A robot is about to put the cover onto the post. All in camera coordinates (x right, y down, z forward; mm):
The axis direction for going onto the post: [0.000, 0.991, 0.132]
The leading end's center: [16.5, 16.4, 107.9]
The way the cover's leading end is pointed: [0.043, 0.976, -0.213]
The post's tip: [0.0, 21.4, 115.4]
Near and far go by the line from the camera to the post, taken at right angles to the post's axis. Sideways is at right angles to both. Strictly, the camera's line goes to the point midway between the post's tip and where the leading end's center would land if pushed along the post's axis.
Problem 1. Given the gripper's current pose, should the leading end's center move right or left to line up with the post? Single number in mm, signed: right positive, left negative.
-17.0
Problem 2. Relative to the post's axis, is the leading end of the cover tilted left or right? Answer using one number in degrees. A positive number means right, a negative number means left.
4
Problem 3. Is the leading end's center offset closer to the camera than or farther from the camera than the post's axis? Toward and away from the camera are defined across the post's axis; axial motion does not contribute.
closer
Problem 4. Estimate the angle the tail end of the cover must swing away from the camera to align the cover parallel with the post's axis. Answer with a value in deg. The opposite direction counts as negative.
-20
